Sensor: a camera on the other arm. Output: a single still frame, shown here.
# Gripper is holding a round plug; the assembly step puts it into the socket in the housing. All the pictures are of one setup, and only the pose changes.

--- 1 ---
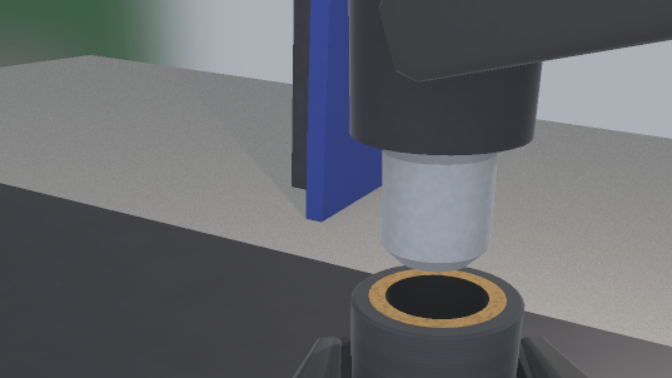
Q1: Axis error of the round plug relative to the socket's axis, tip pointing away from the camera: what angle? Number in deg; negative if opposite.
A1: 0
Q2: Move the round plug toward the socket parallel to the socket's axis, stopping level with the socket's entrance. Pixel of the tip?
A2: x=431, y=311
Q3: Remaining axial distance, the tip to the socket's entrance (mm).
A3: 6.9 mm

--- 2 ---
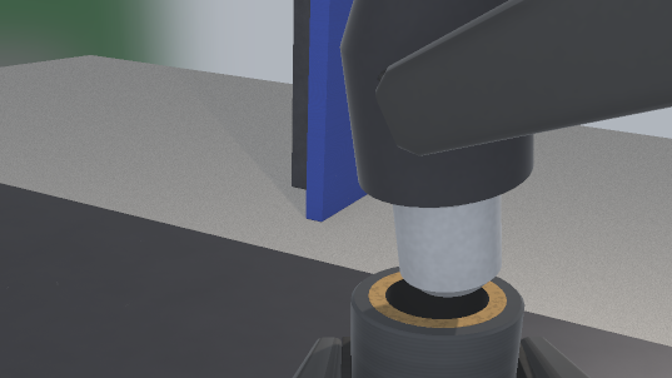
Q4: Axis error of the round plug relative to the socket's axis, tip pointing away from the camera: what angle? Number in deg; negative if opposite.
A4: 8
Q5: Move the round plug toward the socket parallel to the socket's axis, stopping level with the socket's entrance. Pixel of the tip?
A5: x=449, y=298
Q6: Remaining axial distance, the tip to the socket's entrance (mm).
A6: 2.7 mm

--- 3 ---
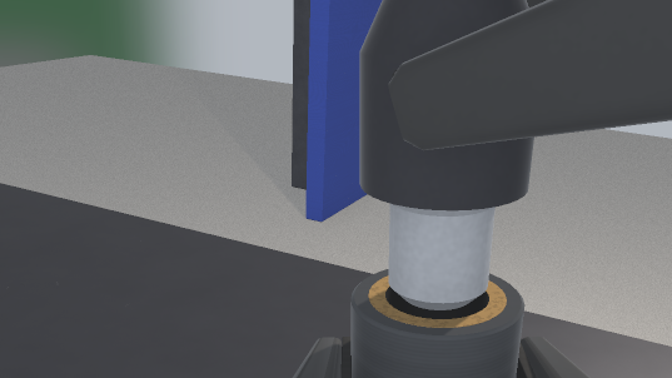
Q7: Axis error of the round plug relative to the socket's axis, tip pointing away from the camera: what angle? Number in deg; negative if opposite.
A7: 0
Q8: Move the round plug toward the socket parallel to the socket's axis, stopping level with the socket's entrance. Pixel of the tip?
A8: x=437, y=296
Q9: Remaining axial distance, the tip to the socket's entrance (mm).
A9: 0.2 mm

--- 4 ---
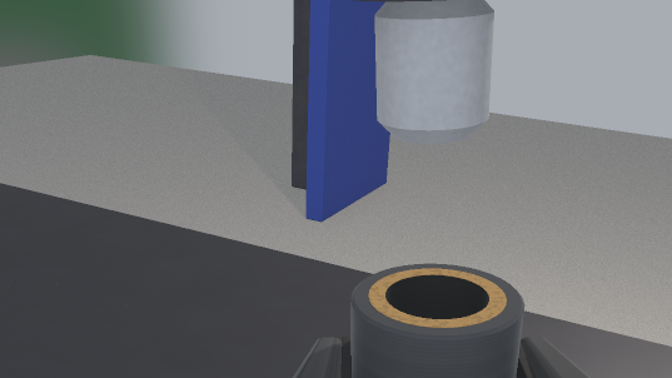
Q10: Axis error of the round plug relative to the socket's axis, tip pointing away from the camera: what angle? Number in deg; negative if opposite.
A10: 1
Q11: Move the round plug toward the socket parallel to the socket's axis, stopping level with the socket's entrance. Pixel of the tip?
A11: x=424, y=297
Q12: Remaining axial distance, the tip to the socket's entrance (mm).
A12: 19.8 mm

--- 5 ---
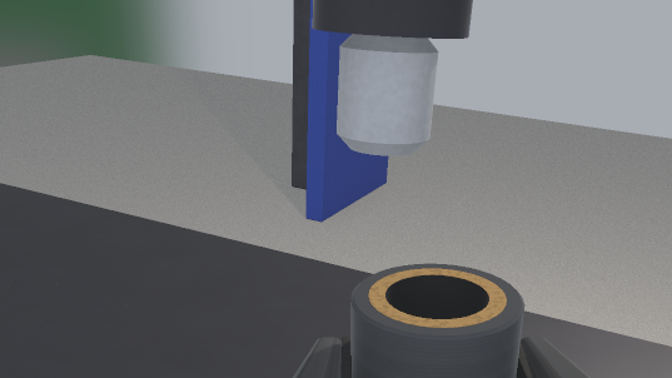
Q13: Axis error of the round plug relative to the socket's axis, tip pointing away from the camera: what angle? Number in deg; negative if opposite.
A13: -3
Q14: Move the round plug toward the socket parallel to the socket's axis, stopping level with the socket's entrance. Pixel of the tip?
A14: x=380, y=255
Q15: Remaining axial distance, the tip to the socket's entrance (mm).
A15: 14.8 mm

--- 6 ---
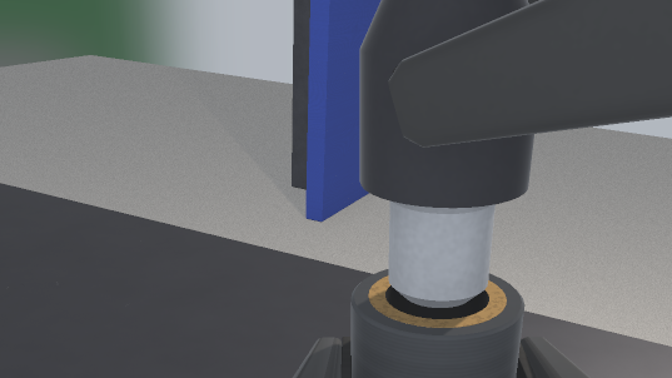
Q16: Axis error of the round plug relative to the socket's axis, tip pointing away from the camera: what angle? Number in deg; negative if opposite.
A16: 0
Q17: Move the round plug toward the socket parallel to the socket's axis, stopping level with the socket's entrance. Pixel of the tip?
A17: x=436, y=295
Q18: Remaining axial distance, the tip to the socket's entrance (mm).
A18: 0.4 mm
